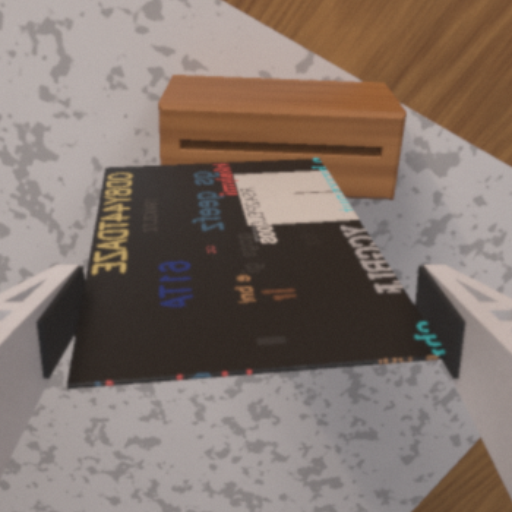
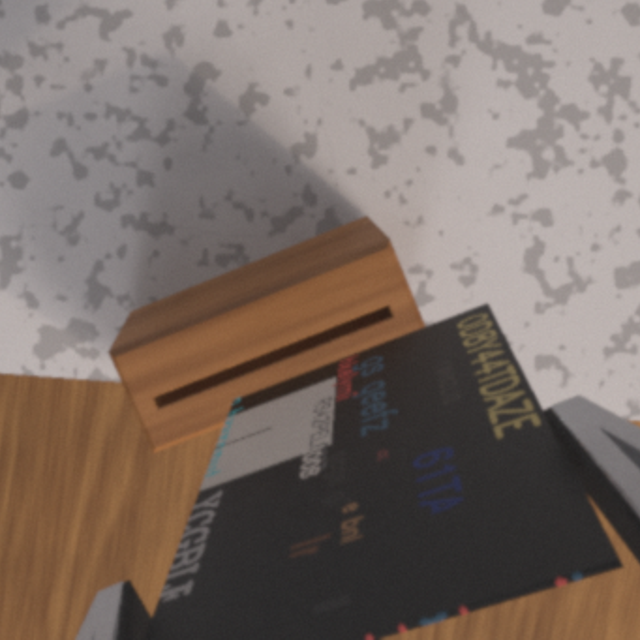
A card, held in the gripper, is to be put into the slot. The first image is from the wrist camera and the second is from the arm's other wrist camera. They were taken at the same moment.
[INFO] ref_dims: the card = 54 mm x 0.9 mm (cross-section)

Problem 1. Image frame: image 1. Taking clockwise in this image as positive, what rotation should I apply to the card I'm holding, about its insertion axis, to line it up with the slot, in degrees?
+2°
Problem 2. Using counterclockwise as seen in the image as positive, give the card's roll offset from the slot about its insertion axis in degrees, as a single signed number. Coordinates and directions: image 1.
2
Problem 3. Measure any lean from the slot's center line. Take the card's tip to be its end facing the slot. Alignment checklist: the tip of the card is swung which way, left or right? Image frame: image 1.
left
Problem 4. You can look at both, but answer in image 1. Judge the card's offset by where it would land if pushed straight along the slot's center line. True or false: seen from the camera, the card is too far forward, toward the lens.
True
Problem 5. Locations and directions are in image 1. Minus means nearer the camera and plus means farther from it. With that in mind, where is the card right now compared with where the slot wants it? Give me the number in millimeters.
-1 mm
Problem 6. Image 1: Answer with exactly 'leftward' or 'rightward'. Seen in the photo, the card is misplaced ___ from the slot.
leftward
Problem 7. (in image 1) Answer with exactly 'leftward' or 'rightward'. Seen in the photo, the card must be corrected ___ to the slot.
rightward
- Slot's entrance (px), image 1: (281, 148)
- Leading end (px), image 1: (214, 164)
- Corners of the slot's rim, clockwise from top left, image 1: (179, 139), (382, 147), (381, 157), (179, 149)
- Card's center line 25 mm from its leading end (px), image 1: (223, 202)
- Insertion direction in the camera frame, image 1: [0.01, -0.48, 0.88]
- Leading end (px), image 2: (356, 354)
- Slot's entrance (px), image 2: (271, 357)
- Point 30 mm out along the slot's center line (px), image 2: (275, 407)
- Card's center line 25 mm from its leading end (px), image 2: (356, 404)
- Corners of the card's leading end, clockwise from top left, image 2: (239, 397), (480, 304), (482, 309), (241, 401)
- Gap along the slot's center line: 17 mm
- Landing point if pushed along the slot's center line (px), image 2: (347, 331)
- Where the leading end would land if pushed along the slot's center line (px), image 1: (217, 143)
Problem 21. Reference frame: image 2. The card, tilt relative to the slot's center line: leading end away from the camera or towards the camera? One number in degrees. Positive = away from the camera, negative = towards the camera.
-1
